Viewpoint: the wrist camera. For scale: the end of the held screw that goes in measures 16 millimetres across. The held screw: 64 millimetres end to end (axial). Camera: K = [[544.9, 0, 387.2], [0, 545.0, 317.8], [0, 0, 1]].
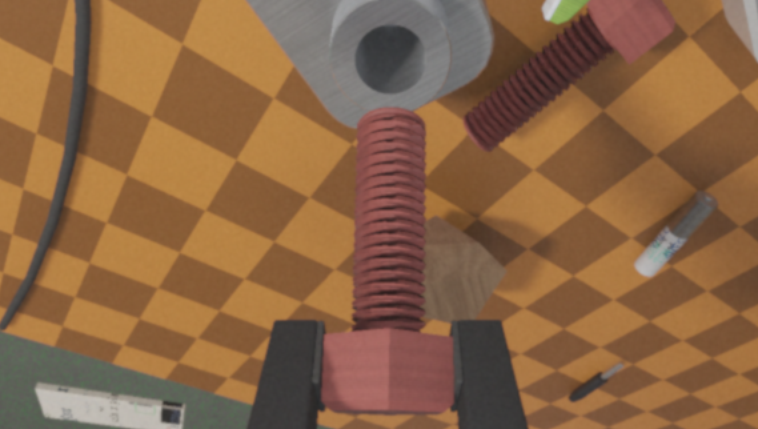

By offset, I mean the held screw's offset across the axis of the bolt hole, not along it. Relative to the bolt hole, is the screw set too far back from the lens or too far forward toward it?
Too far back from the lens, 4.3 mm.

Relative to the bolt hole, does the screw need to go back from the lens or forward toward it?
Forward toward the lens, 4.3 mm.

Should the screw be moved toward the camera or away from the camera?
toward the camera

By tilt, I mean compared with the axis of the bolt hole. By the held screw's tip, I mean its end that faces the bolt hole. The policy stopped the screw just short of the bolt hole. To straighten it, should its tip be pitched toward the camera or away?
Its tip should be pitched away from the camera.

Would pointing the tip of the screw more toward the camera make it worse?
Yes

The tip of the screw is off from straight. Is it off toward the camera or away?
toward
